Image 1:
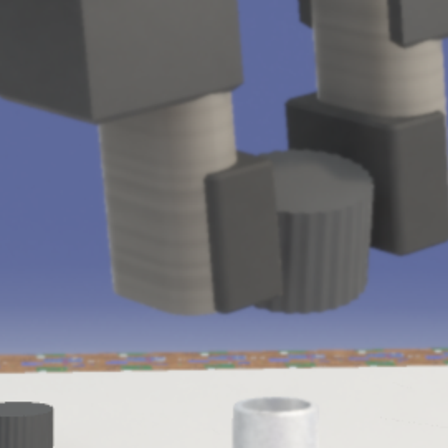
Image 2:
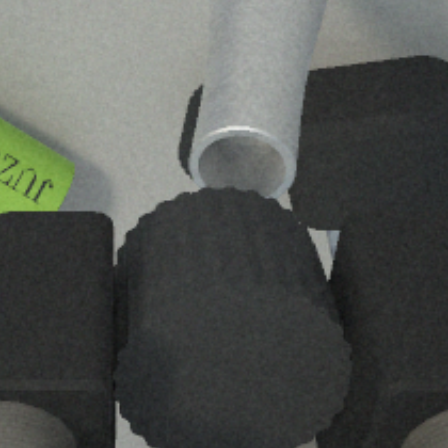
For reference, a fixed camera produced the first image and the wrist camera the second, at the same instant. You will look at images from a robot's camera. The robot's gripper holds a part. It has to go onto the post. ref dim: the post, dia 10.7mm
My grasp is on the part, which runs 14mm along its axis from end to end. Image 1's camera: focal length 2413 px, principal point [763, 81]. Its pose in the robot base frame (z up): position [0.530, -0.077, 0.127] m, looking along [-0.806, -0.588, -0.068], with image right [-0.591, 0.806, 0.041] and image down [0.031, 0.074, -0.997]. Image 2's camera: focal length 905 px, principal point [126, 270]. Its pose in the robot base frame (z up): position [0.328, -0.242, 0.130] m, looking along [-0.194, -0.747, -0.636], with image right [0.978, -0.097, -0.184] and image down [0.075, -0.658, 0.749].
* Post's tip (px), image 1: [276, 404]
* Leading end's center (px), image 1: [295, 279]
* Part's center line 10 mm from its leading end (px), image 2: [227, 349]
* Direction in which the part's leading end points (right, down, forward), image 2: [-0.01, -0.55, 0.83]
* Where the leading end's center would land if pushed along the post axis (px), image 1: [292, 406]
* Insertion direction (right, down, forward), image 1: [-0.04, 1.00, 0.07]
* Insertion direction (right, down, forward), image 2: [0.18, -0.75, 0.64]
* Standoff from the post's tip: 1.63 cm
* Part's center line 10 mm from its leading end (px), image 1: [298, 208]
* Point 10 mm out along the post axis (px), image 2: [230, 242]
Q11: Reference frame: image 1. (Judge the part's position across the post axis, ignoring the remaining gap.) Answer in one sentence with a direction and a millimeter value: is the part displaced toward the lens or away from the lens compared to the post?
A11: It is displaced 1.2 mm toward the lens.
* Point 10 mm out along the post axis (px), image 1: [278, 327]
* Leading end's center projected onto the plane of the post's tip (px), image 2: [235, 152]
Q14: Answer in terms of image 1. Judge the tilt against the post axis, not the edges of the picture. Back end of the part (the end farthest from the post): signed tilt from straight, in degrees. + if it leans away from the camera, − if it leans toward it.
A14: -19.6°
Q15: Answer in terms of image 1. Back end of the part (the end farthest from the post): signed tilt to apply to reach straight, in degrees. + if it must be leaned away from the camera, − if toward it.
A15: 19.6°
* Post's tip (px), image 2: [241, 169]
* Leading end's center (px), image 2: [215, 277]
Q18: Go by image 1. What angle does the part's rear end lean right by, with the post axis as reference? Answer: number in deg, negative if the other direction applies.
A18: 0.9
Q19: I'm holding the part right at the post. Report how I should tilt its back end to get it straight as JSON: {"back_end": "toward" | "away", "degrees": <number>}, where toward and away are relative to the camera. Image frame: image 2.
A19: {"back_end": "away", "degrees": 16.6}
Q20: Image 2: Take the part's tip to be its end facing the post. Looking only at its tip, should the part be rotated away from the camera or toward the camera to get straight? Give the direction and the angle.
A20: Toward the camera, 16.6°
